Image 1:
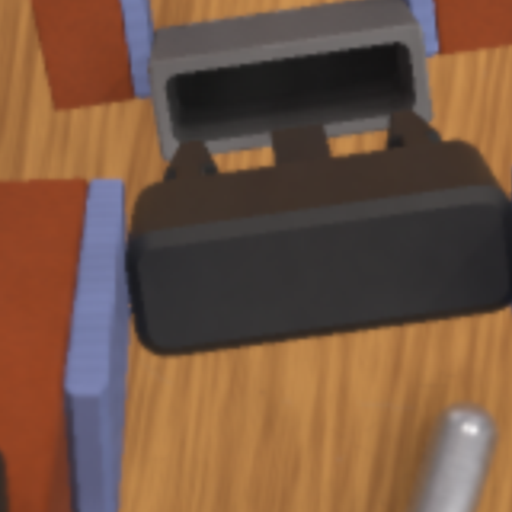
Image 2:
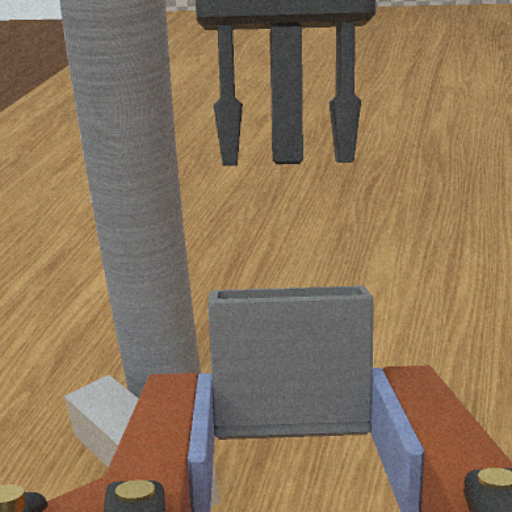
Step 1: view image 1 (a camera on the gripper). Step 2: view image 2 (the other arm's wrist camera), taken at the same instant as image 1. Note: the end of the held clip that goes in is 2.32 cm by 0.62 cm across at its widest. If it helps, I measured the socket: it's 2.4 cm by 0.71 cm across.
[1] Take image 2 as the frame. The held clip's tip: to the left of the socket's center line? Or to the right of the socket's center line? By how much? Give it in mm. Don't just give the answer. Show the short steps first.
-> Tip at (287, 163), socket at (289, 292)
Gap along the axis ≈ 20.7 mm
Pushed straight in, it lands at (289, 290)
Its miss has a component of 0.1 px to the left
Scale that way ≈ 5.94 px/mm
Offset = 0.1 / 5.94 = 0.0 mm
Answer: 0.0 mm
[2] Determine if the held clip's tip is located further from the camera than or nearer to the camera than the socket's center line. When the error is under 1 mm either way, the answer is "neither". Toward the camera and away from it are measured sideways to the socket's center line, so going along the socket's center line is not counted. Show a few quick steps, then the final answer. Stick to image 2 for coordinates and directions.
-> Tip at (287, 163), socket at (289, 292)
Gap along the axis ≈ 20.7 mm
Pushed straight in, it lands at (289, 290)
Its miss has a component of 2.5 px further from the camera
Scale that way ≈ 1.12 px/mm
Offset = 2.5 / 1.12 = 2.2 mm
Answer: further
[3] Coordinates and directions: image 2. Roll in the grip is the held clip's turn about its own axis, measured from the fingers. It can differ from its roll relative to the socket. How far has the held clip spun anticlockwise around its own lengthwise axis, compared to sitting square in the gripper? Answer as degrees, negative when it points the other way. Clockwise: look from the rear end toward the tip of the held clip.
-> 6
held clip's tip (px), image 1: (301, 160)
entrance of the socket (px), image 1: (290, 93)
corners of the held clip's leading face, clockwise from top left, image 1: (177, 143), (415, 108), (423, 178), (188, 211)
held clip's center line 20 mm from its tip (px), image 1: (311, 214)
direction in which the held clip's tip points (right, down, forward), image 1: [0.02, -0.26, 0.97]
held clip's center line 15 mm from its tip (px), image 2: (285, 63)
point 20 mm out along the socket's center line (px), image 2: (287, 168)
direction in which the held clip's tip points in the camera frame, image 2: [0.03, 0.95, 0.31]
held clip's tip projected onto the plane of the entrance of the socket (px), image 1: (292, 116)
